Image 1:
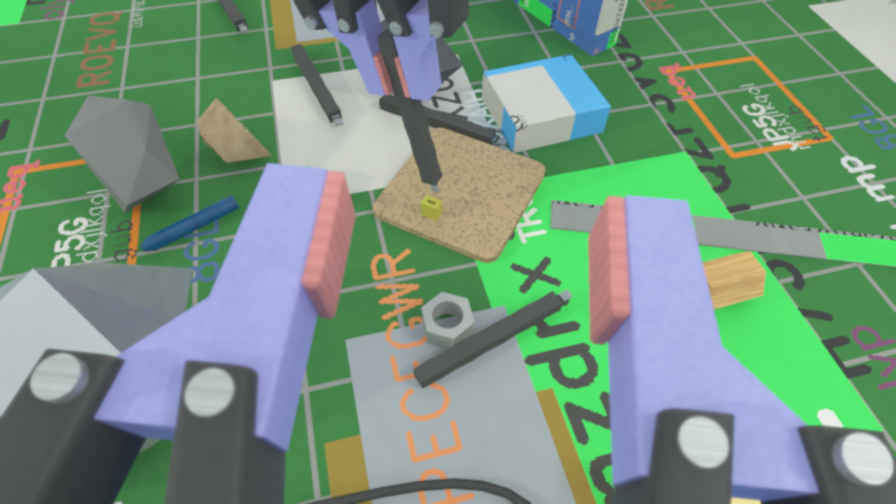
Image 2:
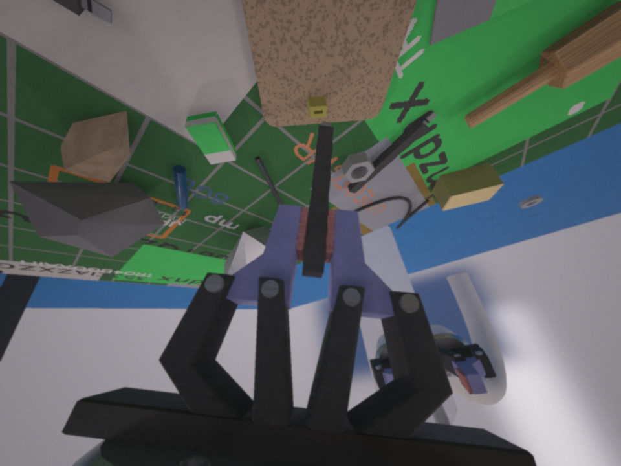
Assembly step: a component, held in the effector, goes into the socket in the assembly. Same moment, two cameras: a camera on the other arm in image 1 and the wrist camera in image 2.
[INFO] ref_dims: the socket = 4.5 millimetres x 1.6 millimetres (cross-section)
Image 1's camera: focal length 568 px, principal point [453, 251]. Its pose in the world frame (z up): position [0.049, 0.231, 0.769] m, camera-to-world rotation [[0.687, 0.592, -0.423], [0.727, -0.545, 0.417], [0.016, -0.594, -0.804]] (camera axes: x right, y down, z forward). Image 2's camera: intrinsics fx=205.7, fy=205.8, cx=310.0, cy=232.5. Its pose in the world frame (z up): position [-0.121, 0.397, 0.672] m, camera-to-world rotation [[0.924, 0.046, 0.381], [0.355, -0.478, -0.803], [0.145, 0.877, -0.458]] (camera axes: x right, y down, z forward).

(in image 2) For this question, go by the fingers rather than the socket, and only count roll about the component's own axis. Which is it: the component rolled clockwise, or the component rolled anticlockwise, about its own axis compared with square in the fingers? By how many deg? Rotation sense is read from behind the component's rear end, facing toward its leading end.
Unclear from this view: somewhere between 15.0° clockwise and 16.0° anticlockwise. A closer look or another angle would help.
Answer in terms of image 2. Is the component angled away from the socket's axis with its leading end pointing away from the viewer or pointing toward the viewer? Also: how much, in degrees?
4.3° away
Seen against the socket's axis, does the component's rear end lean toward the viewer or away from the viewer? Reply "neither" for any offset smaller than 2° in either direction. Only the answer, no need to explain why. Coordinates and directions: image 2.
Toward
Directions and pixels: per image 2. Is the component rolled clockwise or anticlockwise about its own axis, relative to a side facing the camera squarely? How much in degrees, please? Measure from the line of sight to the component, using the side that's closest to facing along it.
Unclear from this view: probably between 24.0° clockwise and 8.0° anticlockwise. A closer look or another angle would help.
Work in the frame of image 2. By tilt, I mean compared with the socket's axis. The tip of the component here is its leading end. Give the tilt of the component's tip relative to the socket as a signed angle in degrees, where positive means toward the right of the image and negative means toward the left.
+13.1°
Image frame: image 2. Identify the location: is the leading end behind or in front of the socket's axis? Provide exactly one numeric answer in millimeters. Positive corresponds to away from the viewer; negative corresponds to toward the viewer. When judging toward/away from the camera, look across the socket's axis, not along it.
1
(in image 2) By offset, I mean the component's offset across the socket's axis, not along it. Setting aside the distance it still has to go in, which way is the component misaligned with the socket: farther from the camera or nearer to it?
Farther
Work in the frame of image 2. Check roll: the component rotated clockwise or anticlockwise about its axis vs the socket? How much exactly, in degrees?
Hard to tell from this view: somewhere between 22.0° clockwise and 9.0° anticlockwise. A closer look or another angle would help.
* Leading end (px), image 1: [435, 191]
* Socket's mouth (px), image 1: [431, 202]
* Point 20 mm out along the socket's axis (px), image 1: [430, 171]
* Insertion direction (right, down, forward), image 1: [-0.02, 0.59, 0.80]
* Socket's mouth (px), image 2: [318, 112]
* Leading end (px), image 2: [326, 122]
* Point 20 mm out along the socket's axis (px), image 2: [325, 139]
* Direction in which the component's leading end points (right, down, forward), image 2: [0.09, -0.88, 0.46]
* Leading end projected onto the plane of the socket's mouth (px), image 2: [323, 112]
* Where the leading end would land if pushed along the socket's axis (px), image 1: [436, 204]
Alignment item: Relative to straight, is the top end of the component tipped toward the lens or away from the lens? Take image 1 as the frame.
The top end is tipped 6.6° away from the lens.
